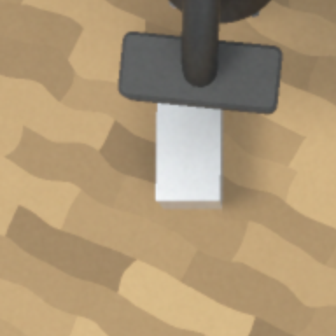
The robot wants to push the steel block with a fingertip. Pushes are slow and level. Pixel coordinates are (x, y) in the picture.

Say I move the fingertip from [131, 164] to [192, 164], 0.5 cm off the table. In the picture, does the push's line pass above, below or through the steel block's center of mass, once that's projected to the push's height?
Below it

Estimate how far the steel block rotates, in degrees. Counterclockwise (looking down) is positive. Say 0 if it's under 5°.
31
